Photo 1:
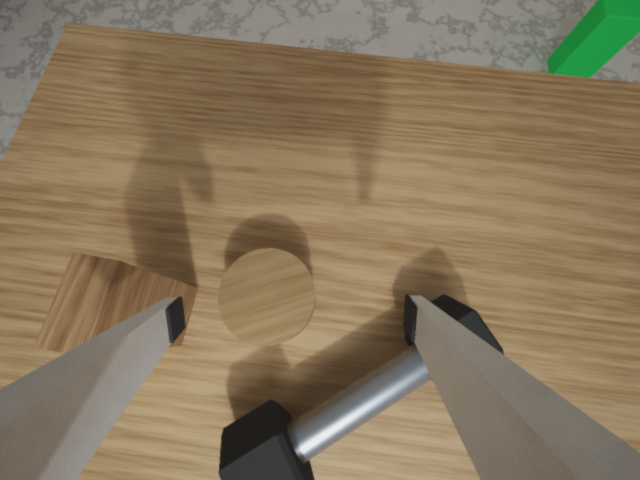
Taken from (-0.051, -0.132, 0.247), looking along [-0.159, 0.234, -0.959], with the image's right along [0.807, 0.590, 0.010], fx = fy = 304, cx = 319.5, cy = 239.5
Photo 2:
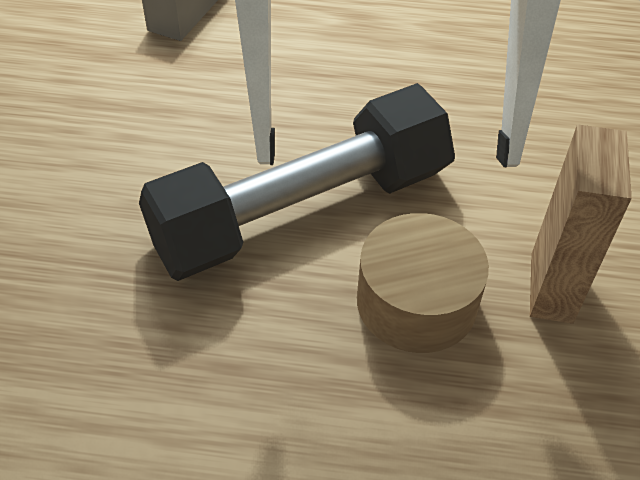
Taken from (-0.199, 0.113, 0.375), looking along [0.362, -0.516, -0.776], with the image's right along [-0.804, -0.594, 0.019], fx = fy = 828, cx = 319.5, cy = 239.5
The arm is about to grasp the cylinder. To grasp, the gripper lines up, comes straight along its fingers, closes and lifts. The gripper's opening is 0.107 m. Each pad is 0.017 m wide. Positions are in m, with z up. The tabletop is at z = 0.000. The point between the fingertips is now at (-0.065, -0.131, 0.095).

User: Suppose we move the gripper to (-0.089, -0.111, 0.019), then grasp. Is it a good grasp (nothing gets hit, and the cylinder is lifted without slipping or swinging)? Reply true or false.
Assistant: true

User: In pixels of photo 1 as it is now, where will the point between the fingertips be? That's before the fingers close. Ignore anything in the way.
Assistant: (292, 275)

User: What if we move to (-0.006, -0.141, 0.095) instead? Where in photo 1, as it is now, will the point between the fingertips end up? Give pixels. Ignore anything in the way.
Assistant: (385, 408)

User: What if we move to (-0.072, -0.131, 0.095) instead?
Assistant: (283, 302)
